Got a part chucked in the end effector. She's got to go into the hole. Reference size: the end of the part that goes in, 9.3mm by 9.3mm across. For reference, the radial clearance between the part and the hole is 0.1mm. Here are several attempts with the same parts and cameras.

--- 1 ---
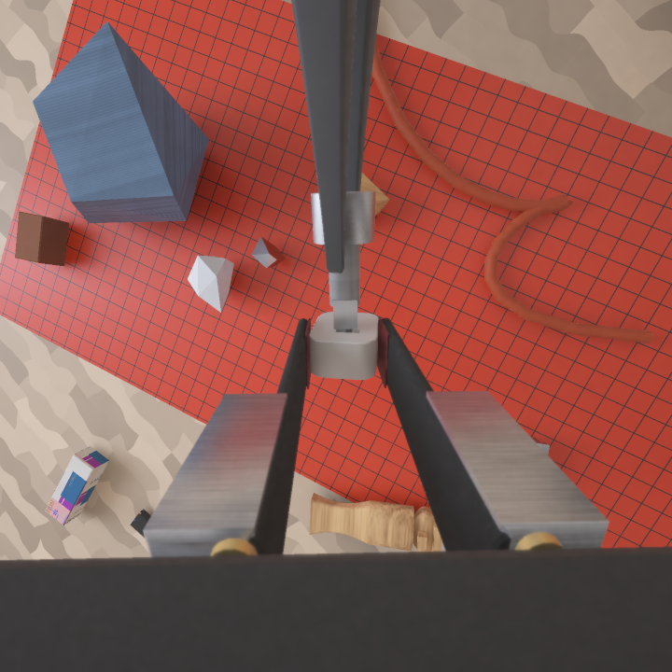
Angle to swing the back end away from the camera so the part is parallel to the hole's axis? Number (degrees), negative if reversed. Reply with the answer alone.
0
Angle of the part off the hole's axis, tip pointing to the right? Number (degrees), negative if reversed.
0
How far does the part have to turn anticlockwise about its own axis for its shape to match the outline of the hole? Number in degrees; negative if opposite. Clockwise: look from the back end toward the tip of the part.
-9

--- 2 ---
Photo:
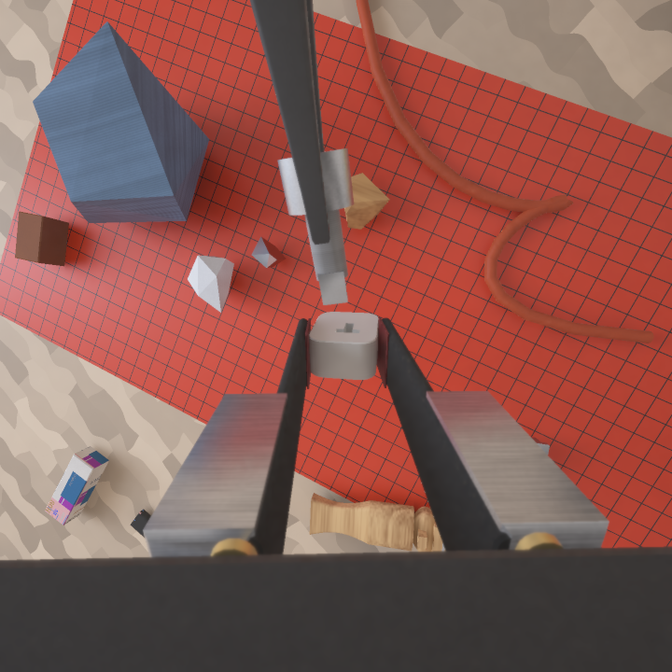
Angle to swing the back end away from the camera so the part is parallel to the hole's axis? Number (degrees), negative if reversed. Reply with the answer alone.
5
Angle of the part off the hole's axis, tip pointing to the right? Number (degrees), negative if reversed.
7
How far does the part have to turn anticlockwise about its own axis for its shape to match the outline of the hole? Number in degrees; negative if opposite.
-7

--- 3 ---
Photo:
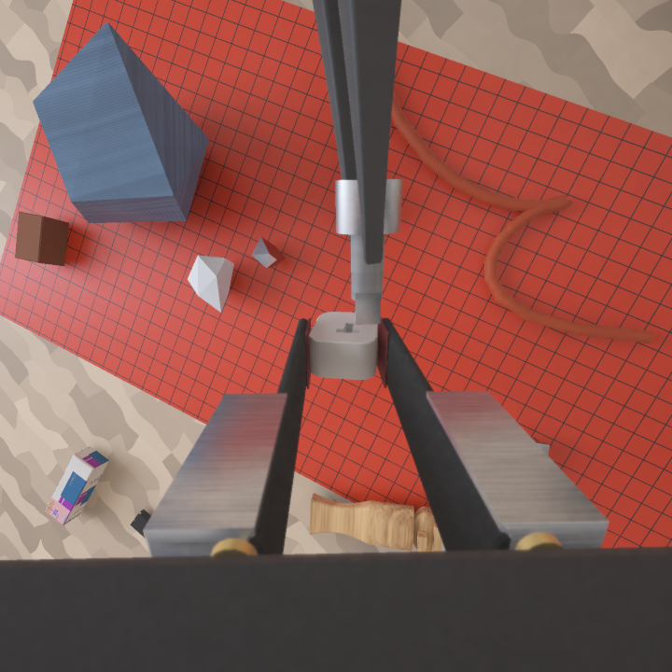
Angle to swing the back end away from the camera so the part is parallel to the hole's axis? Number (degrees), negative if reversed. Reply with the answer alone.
0
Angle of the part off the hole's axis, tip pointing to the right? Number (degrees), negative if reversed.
0
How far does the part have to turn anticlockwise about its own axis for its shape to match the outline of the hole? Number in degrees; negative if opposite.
-11

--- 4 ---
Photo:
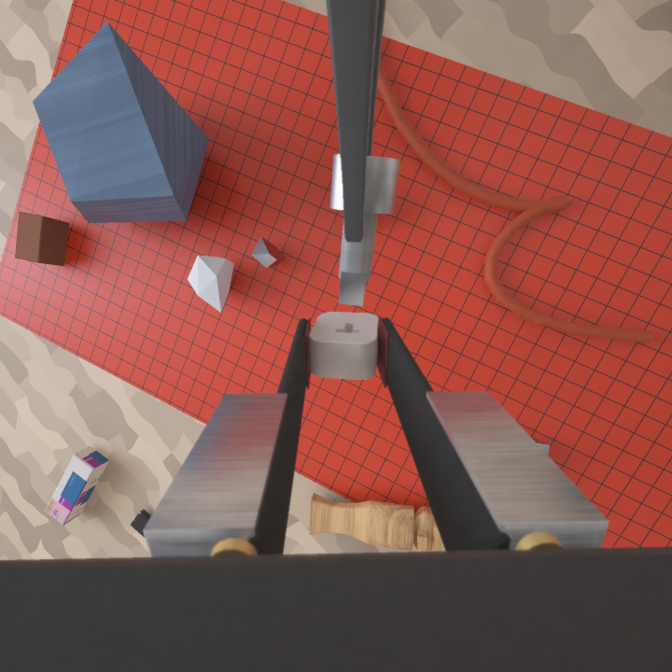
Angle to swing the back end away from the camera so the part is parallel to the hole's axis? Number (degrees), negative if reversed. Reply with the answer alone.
-2
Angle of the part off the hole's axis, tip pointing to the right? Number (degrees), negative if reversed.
-6
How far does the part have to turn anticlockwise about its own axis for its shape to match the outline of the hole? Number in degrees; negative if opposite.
0

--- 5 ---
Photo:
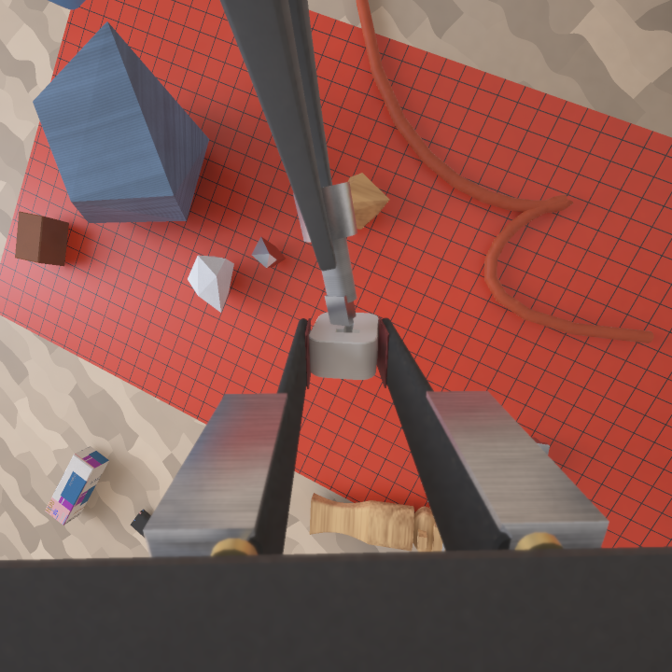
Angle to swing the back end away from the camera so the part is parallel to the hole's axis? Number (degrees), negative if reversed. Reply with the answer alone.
0
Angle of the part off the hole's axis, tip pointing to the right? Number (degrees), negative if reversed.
10
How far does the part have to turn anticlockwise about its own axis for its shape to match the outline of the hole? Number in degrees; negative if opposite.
27

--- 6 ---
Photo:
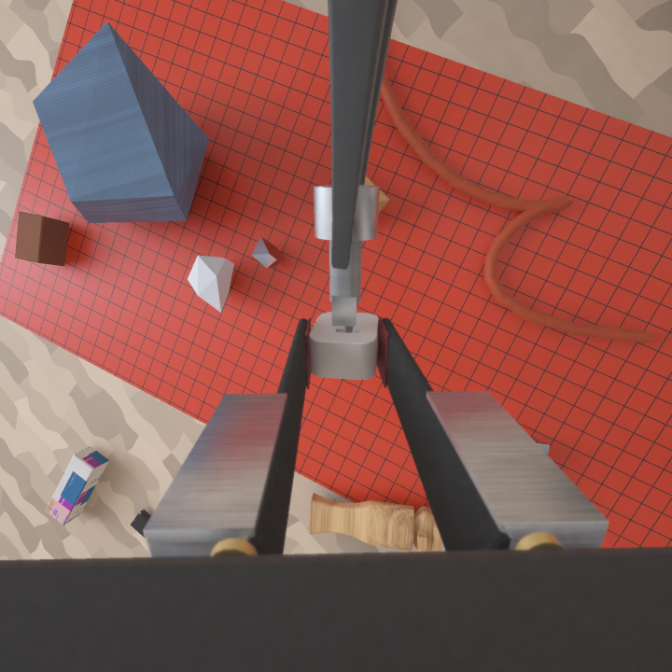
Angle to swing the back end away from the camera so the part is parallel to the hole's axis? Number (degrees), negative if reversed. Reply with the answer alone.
2
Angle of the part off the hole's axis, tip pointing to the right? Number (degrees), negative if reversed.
-1
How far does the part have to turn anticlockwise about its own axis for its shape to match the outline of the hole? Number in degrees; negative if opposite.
-3

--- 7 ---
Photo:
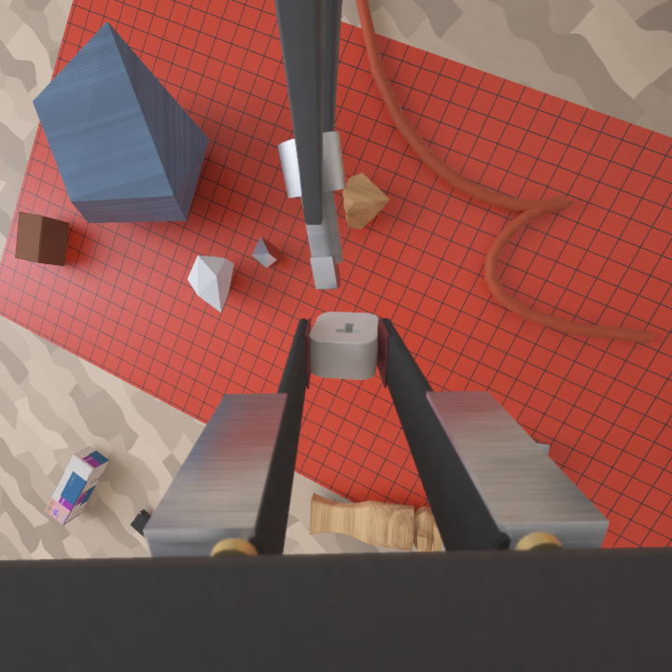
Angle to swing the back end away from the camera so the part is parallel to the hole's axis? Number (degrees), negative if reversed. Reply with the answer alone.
-1
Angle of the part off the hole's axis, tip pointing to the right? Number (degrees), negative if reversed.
8
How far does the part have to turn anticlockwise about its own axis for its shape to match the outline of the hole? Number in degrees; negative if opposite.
18

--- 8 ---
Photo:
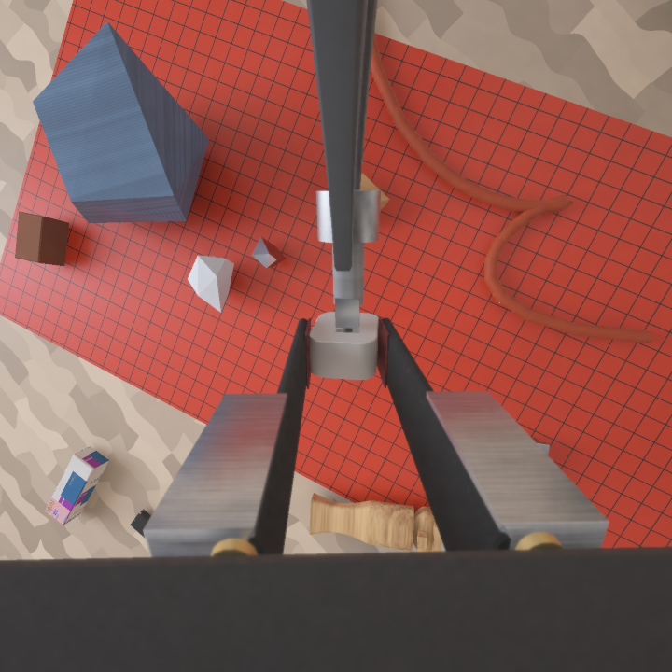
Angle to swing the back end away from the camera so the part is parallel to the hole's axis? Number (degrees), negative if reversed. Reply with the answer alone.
0
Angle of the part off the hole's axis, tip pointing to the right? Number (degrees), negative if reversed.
0
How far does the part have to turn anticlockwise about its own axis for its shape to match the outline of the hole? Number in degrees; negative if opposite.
0
